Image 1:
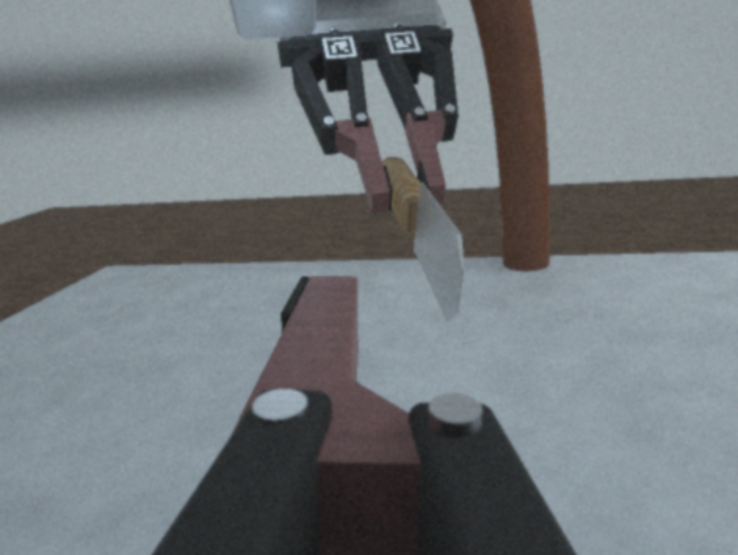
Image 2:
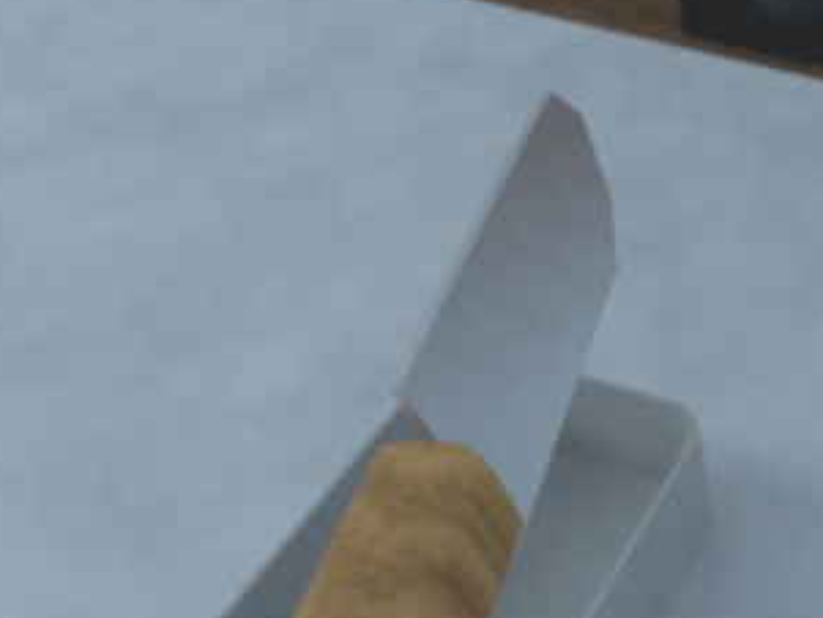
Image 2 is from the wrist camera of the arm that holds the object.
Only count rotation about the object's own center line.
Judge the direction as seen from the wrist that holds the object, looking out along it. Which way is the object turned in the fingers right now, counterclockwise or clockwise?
counterclockwise
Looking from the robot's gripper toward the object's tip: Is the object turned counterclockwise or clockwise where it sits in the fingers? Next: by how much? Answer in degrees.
counterclockwise, 8.5 degrees
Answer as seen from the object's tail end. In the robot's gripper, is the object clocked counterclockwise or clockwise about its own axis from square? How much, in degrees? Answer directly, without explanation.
counterclockwise, 8.5 degrees
